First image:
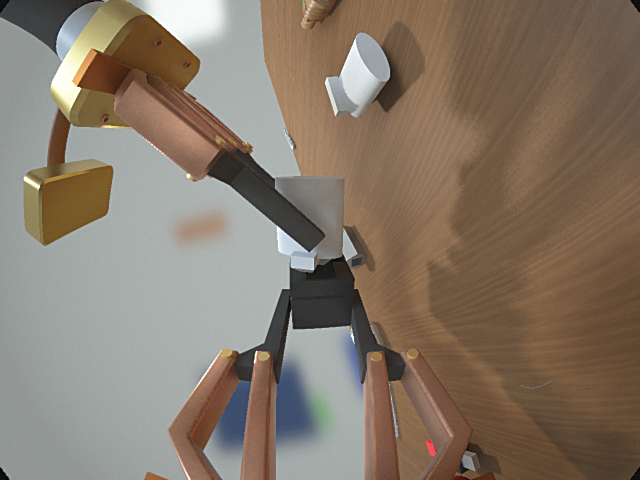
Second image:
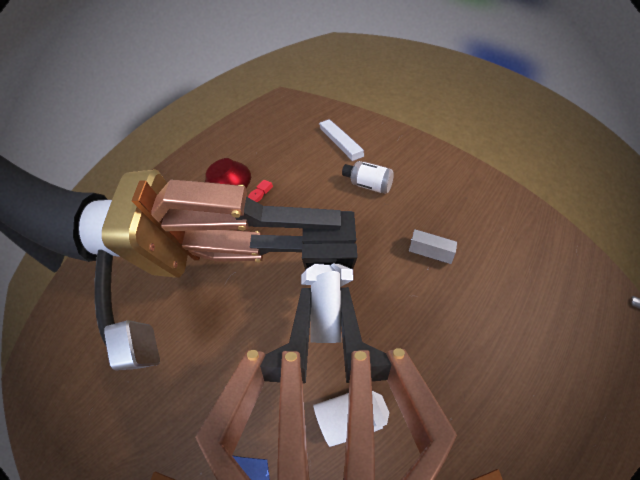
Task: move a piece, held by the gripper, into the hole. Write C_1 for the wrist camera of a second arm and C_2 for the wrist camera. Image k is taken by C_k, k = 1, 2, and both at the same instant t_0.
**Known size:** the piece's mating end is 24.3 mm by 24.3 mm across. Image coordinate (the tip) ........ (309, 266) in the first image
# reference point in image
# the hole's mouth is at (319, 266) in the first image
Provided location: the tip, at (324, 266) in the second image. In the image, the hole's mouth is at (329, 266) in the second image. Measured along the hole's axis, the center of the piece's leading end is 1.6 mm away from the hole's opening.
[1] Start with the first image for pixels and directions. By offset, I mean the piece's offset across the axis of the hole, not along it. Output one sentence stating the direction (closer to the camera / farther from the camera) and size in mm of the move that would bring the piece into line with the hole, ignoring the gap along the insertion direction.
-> Move it 3 mm farther from the camera.

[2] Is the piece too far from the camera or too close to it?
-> Too close to the camera, by 3 mm.

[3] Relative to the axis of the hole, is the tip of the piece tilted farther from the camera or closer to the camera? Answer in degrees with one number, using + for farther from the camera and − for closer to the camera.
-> 0

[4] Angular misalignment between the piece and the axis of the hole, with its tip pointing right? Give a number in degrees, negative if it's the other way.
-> 0

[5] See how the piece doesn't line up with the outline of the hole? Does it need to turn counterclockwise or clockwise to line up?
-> counterclockwise

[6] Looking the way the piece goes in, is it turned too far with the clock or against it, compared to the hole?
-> With it

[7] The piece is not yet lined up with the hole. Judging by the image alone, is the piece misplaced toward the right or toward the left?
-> Toward the left
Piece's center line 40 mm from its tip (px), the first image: (308, 185)
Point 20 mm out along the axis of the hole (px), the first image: (319, 229)
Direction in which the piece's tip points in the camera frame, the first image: [0.00, 0.94, 0.34]
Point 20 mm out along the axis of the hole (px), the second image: (329, 298)
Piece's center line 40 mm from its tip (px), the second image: (325, 335)
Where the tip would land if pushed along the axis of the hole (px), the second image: (324, 263)
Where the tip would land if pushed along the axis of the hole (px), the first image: (309, 269)
